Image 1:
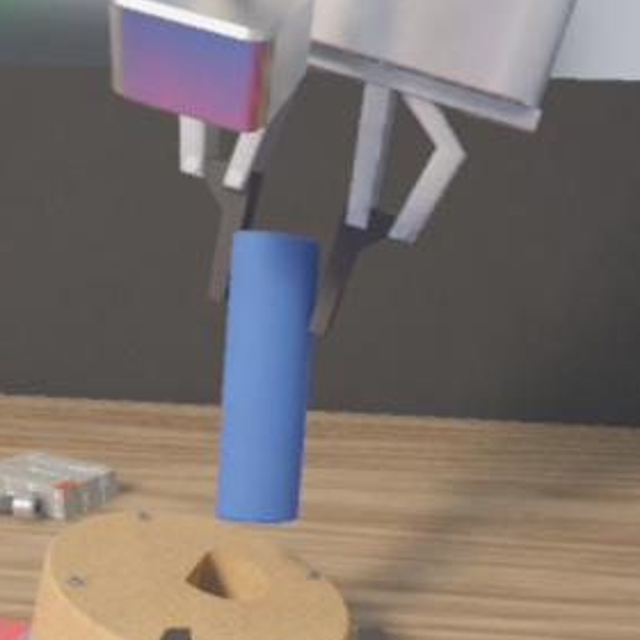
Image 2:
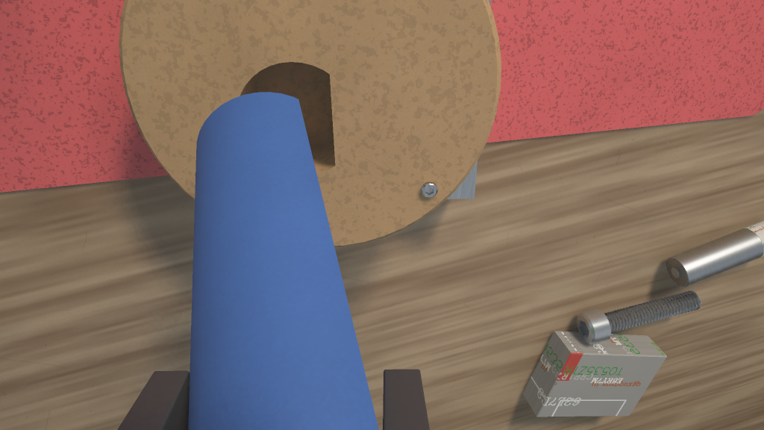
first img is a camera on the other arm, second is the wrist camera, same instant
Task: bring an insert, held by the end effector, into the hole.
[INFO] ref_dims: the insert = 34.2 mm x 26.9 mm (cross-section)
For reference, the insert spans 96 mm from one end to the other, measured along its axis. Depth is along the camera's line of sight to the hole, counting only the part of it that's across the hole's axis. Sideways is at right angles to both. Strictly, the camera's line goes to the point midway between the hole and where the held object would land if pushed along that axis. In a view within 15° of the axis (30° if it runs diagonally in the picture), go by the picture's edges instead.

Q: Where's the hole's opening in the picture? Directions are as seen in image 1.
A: (223, 574)
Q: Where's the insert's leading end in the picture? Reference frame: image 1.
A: (250, 515)
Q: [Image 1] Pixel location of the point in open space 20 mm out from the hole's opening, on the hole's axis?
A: (237, 527)
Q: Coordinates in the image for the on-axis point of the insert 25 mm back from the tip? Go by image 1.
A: (255, 445)
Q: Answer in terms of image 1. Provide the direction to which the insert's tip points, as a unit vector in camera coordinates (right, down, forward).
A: [-0.07, 0.99, 0.14]
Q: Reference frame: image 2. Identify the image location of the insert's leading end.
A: (266, 149)
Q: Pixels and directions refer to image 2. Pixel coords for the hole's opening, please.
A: (296, 122)
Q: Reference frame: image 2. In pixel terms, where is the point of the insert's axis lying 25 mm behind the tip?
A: (274, 212)
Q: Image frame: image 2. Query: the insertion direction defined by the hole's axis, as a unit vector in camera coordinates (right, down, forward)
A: [0.01, -0.50, 0.87]
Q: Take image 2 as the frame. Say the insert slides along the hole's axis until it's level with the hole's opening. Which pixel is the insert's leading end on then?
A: (283, 114)
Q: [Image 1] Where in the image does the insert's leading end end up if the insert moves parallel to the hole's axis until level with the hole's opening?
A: (231, 580)
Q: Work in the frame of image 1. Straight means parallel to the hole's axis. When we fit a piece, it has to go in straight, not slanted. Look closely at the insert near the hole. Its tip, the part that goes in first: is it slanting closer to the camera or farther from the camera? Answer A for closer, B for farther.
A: A
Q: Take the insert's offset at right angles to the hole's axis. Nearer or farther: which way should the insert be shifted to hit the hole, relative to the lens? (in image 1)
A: Farther
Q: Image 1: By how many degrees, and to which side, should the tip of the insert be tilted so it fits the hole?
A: 12° to the left
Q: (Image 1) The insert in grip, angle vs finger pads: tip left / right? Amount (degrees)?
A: 14 degrees right
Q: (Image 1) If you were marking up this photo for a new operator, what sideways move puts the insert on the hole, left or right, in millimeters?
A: Left, 3.4 mm
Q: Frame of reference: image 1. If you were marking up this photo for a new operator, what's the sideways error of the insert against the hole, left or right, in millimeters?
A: Right, 3.4 mm
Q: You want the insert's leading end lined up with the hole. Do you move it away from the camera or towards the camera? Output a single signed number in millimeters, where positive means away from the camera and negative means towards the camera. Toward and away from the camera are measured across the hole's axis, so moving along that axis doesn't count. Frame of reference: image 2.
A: 0.4
